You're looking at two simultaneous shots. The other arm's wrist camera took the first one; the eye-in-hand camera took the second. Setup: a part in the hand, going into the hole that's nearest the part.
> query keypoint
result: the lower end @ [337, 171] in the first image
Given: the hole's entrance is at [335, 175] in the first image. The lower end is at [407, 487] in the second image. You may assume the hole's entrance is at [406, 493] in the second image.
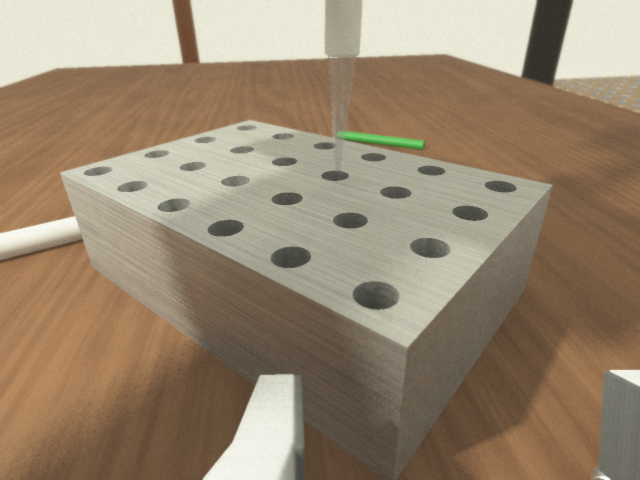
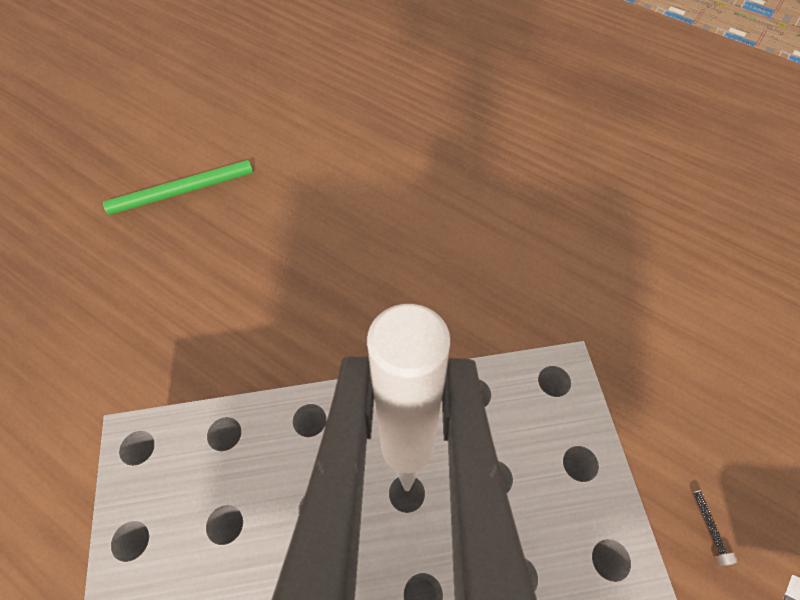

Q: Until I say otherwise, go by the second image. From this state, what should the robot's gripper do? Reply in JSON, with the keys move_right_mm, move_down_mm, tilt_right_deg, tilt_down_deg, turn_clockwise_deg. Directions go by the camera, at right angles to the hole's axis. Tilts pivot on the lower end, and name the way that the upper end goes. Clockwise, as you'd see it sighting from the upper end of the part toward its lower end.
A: {"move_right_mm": -0.1, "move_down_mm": 1.5, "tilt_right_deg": 0, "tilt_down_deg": 3, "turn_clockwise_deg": 0}
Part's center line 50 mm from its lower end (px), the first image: [342, 45]
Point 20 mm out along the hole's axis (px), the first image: [334, 129]
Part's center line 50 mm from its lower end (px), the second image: [407, 443]
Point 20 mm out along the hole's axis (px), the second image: [407, 482]
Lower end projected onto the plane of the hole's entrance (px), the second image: [407, 488]
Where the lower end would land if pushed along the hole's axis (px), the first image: [337, 174]
